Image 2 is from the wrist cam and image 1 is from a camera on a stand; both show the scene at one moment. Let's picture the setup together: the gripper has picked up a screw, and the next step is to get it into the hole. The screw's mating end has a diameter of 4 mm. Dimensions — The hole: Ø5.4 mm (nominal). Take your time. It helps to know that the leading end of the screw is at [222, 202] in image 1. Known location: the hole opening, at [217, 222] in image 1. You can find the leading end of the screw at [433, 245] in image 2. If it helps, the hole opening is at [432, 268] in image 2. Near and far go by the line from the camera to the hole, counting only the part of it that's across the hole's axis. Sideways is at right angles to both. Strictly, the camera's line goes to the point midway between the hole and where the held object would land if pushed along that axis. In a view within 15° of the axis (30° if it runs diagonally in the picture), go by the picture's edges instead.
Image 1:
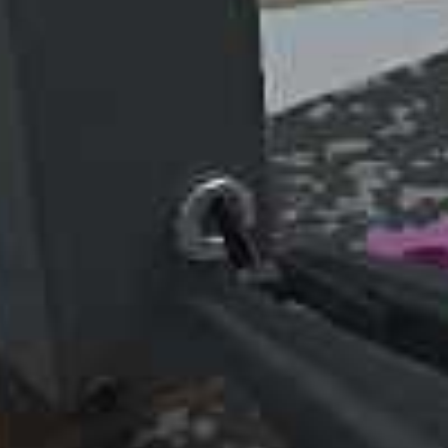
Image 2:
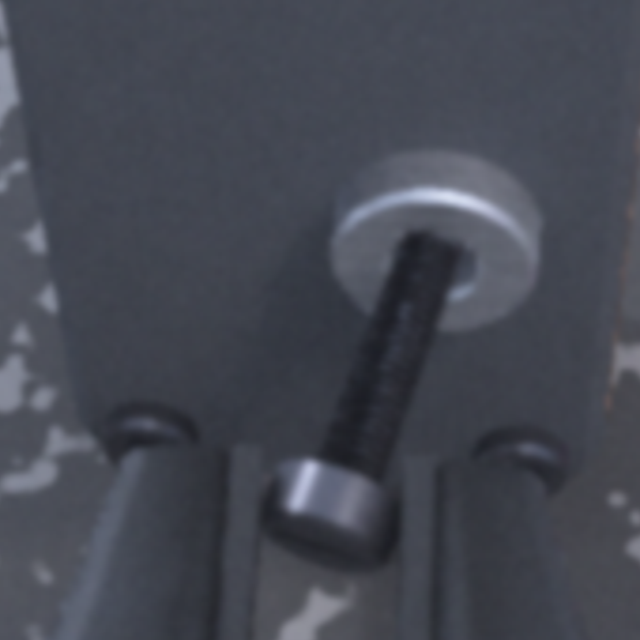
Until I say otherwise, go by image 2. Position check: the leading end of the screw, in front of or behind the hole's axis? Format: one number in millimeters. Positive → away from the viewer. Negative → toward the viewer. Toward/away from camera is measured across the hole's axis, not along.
-3.9

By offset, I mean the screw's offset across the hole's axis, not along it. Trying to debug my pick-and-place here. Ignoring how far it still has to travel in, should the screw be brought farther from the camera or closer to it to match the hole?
Farther

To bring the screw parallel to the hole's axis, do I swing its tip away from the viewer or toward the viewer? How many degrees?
16° away

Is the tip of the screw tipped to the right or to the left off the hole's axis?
right

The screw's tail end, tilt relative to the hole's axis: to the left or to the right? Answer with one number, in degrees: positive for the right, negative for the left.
-13
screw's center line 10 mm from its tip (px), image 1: [243, 251]
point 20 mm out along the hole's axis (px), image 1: [293, 282]
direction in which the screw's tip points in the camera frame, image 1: [-0.32, -0.72, 0.62]
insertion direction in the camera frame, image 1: [-0.56, -0.46, 0.69]
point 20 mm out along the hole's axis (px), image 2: [405, 543]
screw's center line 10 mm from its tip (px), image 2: [377, 396]
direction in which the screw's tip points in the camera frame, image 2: [0.32, -0.86, 0.38]
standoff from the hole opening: 1.7 mm
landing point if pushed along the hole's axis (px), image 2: [435, 224]
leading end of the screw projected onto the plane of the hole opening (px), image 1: [216, 197]
